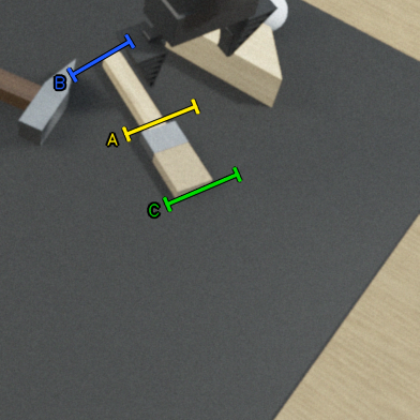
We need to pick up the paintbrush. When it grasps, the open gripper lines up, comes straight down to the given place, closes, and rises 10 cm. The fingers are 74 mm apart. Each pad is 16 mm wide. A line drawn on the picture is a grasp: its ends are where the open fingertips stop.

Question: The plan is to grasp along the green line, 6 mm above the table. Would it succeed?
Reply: Yes.
